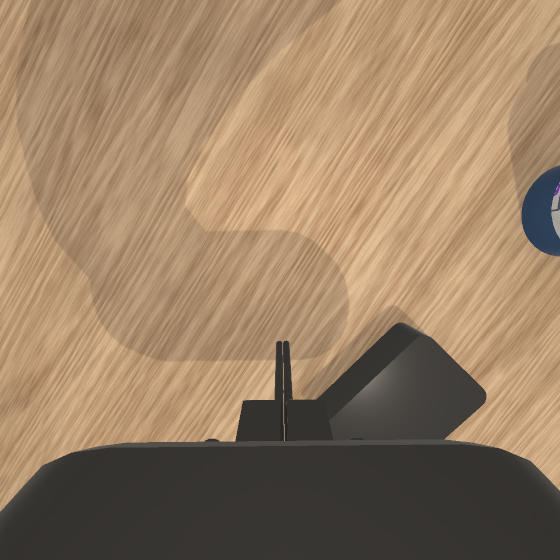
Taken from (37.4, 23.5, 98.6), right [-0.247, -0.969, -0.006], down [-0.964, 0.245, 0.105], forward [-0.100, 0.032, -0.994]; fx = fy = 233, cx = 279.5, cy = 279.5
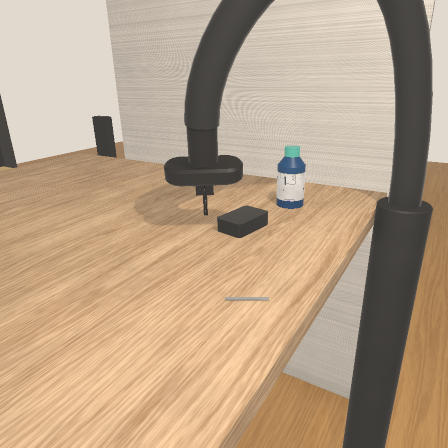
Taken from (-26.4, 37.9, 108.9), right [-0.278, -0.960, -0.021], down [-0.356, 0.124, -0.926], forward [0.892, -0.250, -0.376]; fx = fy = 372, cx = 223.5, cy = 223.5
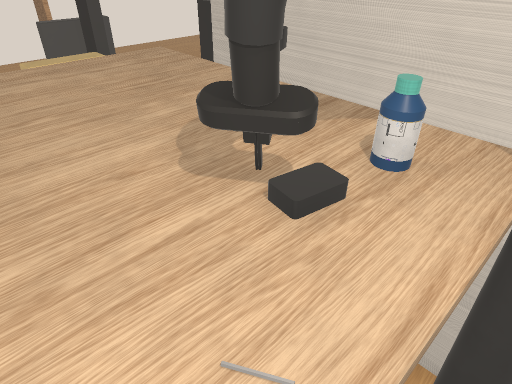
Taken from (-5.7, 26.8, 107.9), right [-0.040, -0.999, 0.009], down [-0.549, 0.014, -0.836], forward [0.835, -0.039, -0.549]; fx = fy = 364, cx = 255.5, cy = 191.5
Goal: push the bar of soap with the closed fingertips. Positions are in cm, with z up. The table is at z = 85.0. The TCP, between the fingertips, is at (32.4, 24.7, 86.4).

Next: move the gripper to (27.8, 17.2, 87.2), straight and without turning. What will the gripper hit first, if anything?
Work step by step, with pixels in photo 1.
Path of the gripper's tip: (282, 350) to (444, 406)
Height above the table: 1.4 cm to 2.2 cm
After 3.9 cm, a finger hits the bar of soap at (360, 392).
Answer: The bar of soap

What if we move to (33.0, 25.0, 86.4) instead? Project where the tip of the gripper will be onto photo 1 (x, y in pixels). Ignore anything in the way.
(274, 341)
